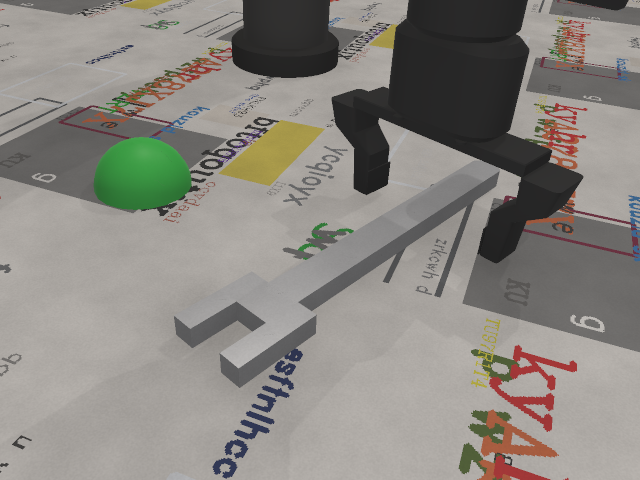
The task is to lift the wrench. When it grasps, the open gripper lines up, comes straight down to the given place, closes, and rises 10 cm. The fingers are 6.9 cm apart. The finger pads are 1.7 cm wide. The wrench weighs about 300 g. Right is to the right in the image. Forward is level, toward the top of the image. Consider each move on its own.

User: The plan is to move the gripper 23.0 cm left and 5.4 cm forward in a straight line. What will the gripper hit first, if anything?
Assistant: The wrench

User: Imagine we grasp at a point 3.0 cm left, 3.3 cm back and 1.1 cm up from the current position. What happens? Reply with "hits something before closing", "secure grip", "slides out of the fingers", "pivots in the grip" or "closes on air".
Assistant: closes on air

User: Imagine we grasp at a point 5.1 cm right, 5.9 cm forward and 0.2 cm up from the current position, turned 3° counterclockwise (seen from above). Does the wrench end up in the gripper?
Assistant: No.

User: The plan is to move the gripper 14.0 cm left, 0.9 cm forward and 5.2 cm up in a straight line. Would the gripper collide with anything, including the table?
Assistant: No.

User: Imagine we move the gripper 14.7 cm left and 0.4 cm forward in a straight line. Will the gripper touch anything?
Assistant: Yes.

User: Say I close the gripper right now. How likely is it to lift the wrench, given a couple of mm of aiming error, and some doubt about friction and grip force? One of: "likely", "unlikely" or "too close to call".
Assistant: likely

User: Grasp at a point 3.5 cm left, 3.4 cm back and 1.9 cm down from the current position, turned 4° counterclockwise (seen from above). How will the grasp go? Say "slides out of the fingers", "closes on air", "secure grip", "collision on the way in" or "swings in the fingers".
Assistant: collision on the way in
